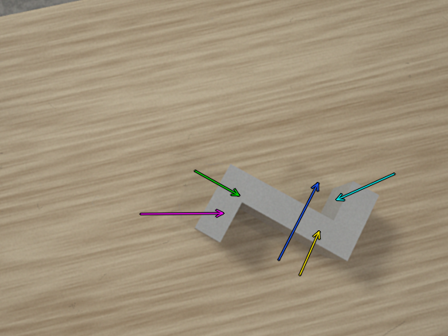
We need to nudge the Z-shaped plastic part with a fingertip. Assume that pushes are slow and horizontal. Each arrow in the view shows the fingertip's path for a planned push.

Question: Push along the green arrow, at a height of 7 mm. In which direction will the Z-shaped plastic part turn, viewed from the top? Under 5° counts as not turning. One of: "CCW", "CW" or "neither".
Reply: neither
